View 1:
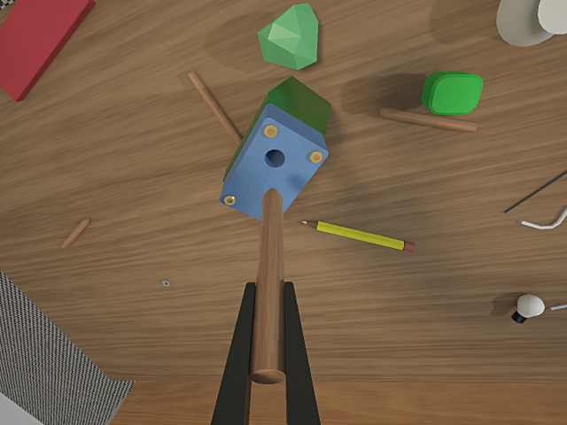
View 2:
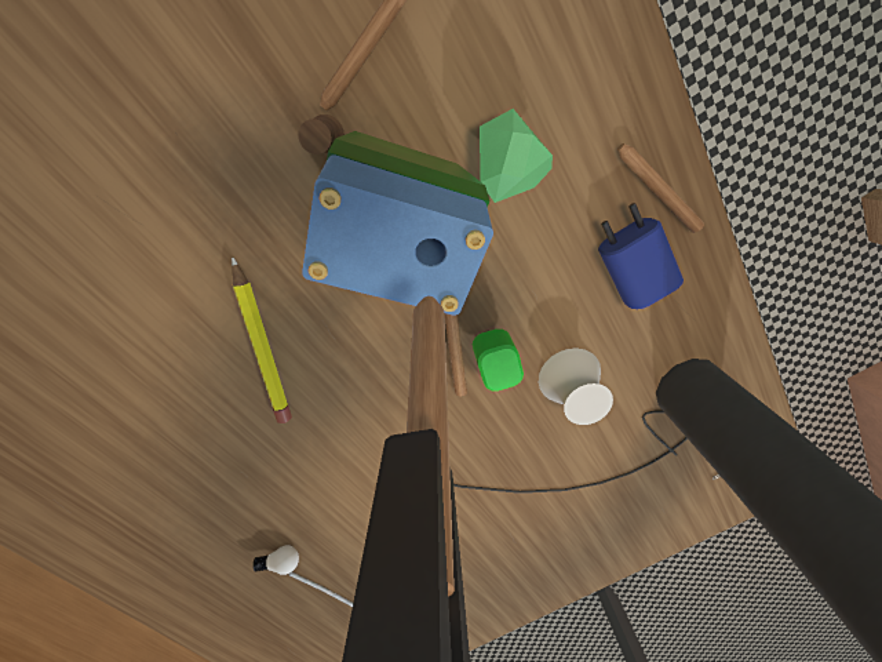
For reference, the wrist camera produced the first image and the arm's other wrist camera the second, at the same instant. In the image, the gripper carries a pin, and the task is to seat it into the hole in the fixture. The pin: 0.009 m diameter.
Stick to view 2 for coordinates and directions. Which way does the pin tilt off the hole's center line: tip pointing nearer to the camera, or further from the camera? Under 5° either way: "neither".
neither
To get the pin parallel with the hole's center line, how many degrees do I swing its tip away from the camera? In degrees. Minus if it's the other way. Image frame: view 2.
0
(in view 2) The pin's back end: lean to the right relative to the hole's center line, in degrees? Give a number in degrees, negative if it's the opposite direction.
0
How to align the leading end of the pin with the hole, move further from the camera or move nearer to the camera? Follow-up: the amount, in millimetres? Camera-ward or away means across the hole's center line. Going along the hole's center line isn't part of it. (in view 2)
further, 0.7 mm
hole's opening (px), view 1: (274, 159)
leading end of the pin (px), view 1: (272, 192)
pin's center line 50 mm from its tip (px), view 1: (270, 280)
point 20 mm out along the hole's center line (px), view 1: (274, 178)
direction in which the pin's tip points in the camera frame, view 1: [-0.01, -0.63, 0.78]
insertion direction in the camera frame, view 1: [-0.02, -0.62, 0.78]
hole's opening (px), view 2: (430, 252)
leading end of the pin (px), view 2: (428, 302)
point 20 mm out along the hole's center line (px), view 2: (431, 283)
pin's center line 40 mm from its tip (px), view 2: (427, 404)
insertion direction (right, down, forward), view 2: [-0.02, -0.63, 0.78]
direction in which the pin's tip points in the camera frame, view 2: [-0.01, -0.63, 0.78]
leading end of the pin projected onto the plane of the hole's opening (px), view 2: (428, 251)
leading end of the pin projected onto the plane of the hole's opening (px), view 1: (273, 159)
